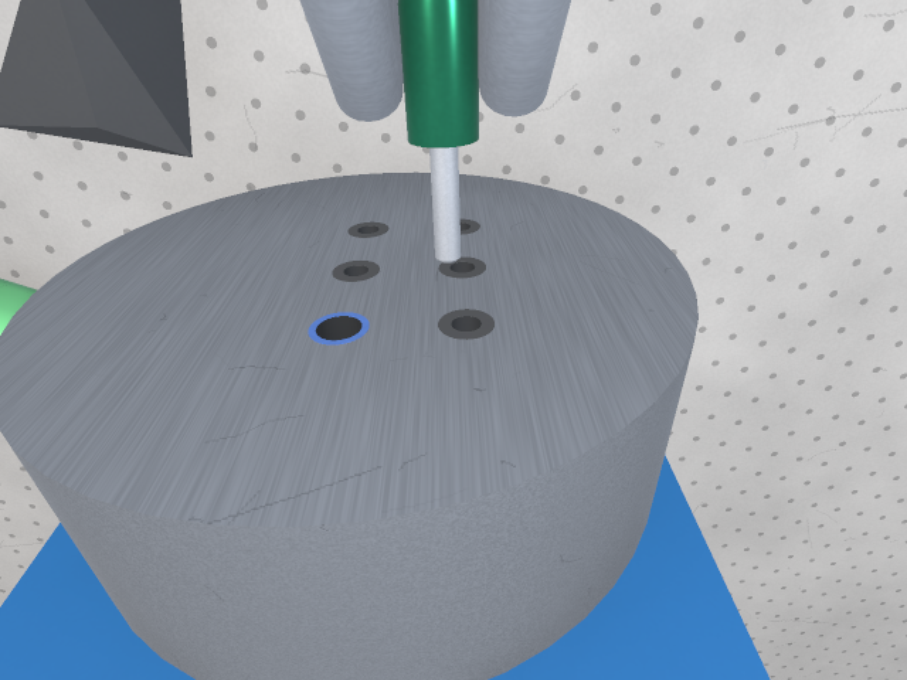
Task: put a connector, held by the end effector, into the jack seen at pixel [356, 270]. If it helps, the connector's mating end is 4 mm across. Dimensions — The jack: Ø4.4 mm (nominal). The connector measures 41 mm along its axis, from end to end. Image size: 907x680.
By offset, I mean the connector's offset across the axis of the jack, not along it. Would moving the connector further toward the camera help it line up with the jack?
No

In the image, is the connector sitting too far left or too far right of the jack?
Right
